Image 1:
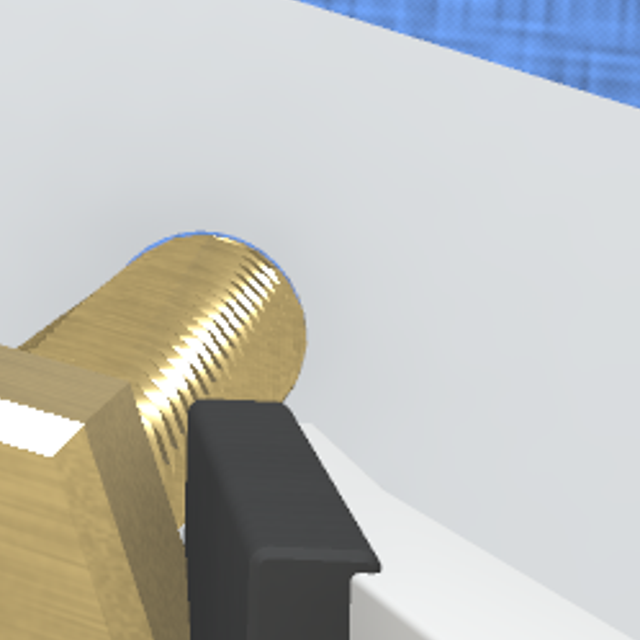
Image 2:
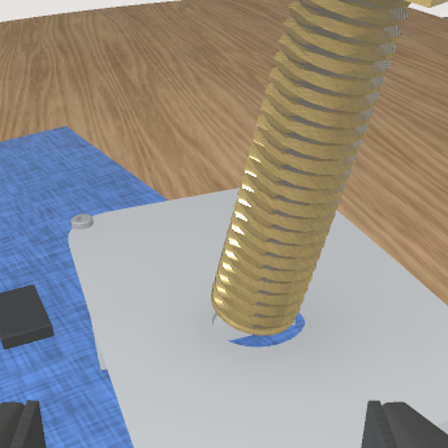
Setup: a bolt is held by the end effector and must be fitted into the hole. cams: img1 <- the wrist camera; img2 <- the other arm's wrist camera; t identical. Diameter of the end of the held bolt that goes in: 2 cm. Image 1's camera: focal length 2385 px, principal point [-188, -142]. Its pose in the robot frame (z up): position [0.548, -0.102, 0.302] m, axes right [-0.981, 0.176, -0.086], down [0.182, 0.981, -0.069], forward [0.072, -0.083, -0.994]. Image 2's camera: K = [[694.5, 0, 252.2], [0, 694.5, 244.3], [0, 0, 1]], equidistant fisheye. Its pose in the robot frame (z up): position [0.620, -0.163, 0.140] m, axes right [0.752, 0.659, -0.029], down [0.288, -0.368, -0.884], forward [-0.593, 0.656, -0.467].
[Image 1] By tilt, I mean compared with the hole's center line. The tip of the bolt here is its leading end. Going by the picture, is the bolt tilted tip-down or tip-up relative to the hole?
tip-up

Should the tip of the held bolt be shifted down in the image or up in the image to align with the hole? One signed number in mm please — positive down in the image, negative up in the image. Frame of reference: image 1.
+1.0

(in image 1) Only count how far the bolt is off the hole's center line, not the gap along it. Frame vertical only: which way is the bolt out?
Toward the top

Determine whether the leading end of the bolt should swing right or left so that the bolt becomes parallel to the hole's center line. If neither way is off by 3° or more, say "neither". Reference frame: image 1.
left

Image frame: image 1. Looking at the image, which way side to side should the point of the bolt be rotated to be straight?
Left

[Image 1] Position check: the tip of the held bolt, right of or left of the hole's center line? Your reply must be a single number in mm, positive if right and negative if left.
+0.5

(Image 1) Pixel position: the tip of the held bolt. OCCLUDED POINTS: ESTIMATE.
[211, 329]

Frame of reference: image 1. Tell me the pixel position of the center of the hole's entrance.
[203, 334]

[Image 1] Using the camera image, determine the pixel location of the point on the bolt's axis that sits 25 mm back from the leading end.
[149, 387]

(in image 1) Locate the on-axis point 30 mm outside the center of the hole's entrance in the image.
[229, 378]

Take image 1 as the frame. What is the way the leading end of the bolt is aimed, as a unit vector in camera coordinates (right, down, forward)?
[0.38, -0.03, 0.93]

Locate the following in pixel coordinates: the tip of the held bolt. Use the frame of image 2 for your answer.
[253, 305]

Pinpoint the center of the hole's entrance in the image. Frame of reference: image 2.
[258, 319]

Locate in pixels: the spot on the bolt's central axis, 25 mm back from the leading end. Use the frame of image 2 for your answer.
[282, 215]

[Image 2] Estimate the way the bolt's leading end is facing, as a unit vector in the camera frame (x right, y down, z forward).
[-0.23, 0.76, 0.60]

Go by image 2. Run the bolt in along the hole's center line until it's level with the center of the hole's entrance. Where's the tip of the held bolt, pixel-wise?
[253, 320]

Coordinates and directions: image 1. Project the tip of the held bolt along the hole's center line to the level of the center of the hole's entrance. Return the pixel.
[208, 324]

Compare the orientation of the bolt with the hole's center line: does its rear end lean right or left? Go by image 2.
right

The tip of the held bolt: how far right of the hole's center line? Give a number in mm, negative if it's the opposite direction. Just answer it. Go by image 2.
-1.1
